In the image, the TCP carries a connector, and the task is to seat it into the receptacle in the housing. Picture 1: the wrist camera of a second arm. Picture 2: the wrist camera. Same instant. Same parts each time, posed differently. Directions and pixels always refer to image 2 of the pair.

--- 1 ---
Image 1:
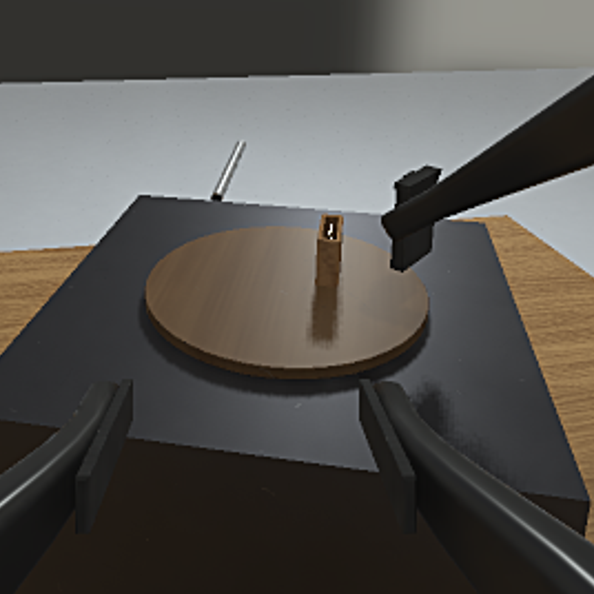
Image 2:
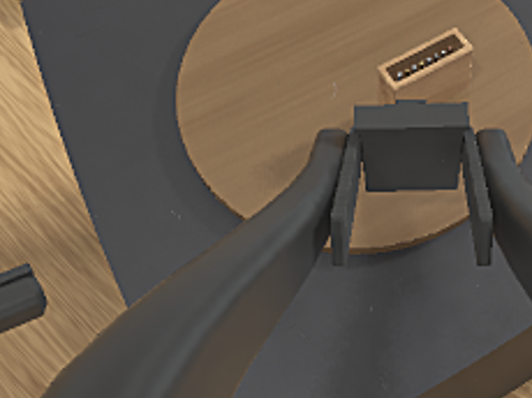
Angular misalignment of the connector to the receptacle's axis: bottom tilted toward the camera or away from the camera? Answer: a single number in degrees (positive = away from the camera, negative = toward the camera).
0
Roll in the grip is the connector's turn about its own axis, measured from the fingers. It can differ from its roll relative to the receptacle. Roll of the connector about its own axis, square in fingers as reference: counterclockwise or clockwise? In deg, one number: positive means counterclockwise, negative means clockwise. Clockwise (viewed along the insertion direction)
2
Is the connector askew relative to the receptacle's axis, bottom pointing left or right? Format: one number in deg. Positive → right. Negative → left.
0
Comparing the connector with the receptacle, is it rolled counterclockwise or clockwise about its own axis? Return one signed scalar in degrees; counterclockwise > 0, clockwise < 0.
-30
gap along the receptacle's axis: 0 mm

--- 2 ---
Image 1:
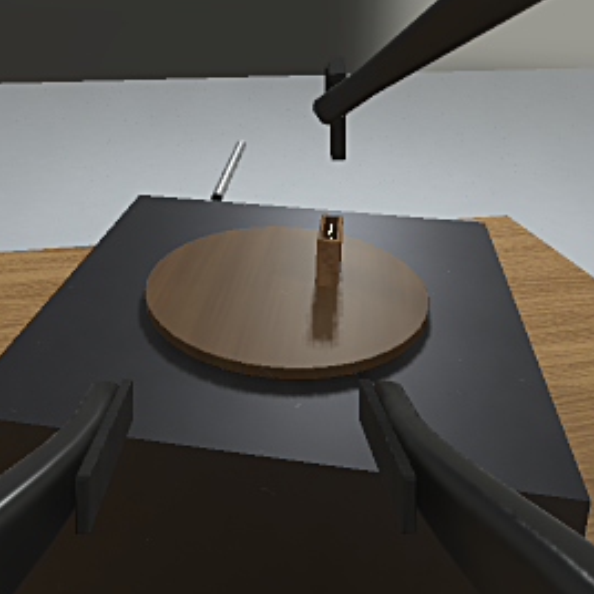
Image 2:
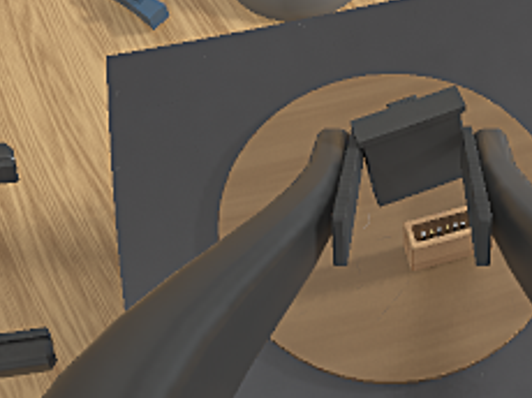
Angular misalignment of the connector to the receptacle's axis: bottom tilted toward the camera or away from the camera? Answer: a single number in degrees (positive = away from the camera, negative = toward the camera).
-2
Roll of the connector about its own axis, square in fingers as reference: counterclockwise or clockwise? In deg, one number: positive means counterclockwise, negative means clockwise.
20
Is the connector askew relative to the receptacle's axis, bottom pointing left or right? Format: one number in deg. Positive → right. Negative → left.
5
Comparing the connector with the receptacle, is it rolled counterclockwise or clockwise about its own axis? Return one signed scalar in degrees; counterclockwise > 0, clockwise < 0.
4
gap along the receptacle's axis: 31 mm

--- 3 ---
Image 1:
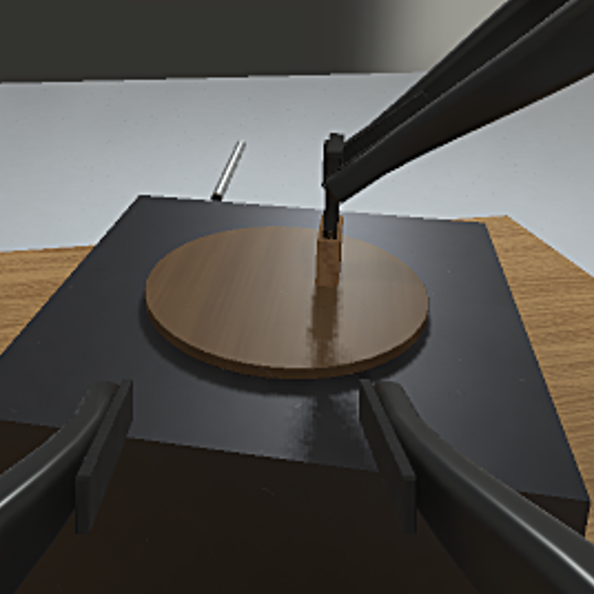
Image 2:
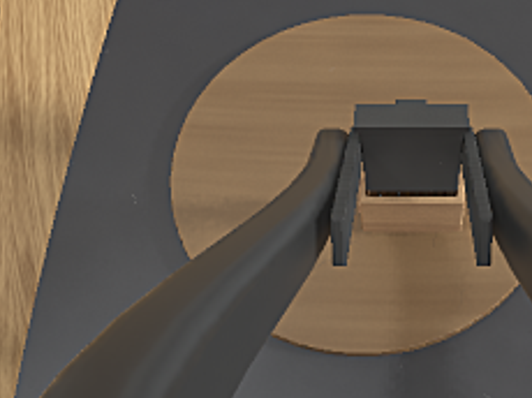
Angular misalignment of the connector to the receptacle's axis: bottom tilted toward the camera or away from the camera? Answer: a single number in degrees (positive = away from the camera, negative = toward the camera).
0
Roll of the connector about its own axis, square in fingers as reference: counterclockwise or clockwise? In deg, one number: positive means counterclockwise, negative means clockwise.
0
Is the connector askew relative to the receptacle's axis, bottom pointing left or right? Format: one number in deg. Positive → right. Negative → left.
0
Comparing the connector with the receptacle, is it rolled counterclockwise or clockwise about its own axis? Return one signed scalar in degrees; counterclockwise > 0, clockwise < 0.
0
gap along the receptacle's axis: 3 mm
